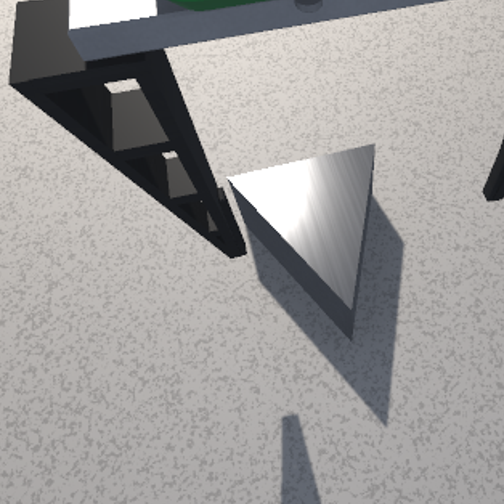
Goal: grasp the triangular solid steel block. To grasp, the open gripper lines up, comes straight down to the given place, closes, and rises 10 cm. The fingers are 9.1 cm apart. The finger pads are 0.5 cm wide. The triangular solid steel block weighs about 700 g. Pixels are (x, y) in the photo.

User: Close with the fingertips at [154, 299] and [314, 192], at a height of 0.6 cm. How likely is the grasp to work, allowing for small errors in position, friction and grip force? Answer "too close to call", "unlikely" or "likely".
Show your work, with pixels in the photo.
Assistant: Way in: a finger hits the triangular solid steel block at [319, 156].
Answer: unlikely
